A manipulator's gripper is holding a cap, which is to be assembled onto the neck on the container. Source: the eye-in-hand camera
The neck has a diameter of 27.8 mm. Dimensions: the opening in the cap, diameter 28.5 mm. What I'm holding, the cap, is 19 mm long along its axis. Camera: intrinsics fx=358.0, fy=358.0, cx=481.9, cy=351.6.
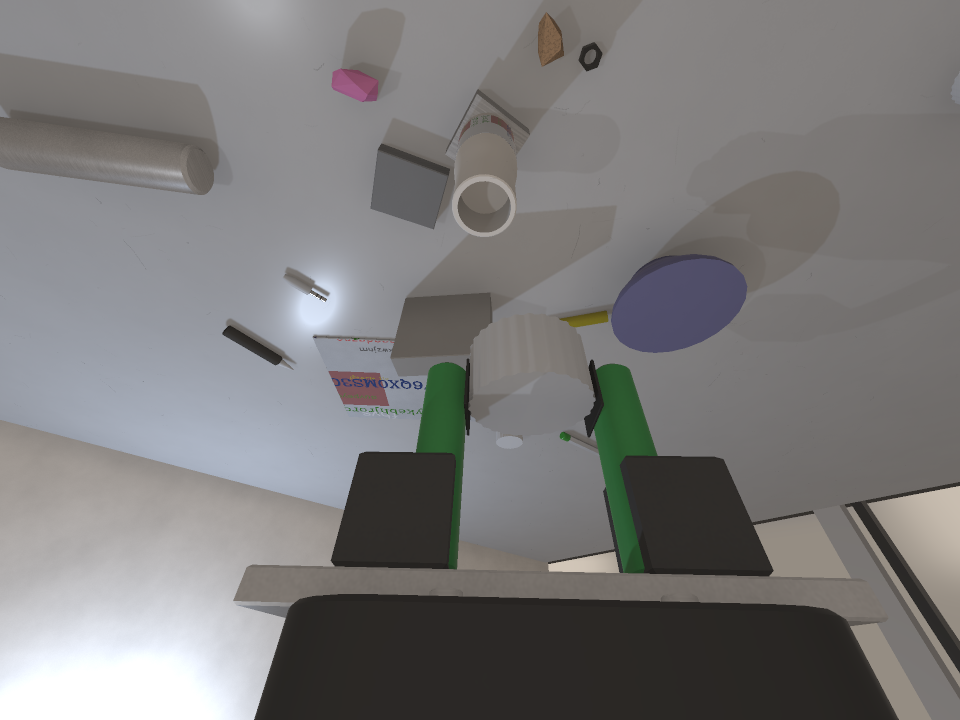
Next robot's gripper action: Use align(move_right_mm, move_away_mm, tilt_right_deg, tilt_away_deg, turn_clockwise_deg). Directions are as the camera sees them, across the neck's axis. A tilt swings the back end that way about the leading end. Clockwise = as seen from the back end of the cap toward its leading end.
align(-13.5, -8.2, -1, -3, 0)
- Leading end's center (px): [525, 352]
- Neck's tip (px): [484, 208]
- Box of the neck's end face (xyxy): [453, 176, 515, 236]
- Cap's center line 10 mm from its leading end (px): [528, 380]
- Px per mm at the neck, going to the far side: 2.3
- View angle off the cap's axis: 52 deg
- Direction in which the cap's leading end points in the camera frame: [0.00, -0.78, 0.63]
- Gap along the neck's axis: 75.5 mm
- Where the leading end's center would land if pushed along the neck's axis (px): [515, 224]
